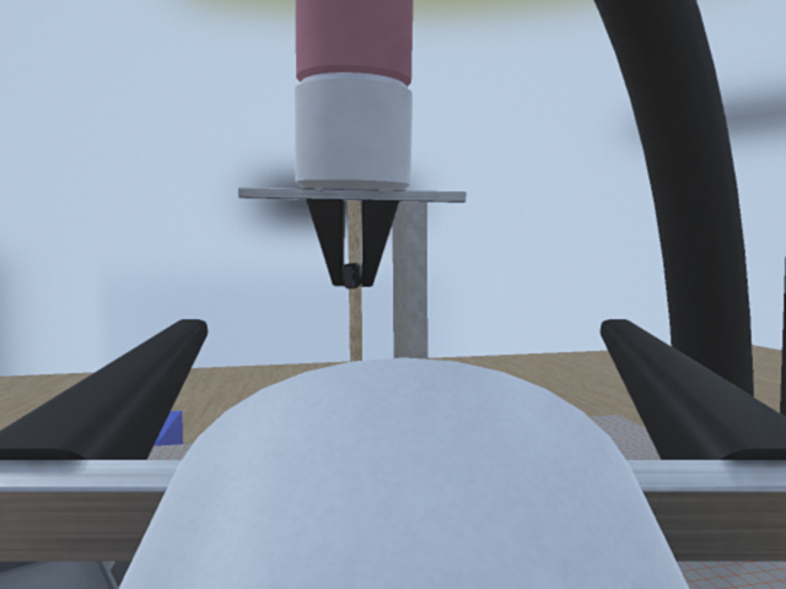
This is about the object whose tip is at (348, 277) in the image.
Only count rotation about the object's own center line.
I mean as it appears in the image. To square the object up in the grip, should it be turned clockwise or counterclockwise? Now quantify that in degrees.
clockwise, 8 degrees
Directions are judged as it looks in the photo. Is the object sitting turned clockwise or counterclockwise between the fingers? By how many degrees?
counterclockwise, 8 degrees
